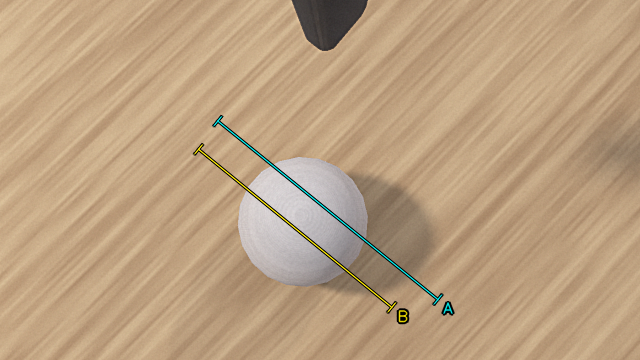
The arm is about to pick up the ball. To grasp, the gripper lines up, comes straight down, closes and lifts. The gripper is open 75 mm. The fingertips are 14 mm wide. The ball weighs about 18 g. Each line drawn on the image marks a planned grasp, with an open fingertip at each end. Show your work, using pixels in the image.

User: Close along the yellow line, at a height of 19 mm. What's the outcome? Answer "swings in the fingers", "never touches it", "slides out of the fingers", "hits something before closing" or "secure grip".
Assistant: Open fingertips: [198, 149] and [391, 307]
Way in: clear.
The fingers overlap it by 20 mm from their tips.
Width at the pads: 37 mm
Once gripped, the pads press on it head-on.
Weight: about 18 g
Center of mass: [302, 221], 3 mm horizontally from the middle of where it's gripped
The pads can hold that.
Answer: secure grip
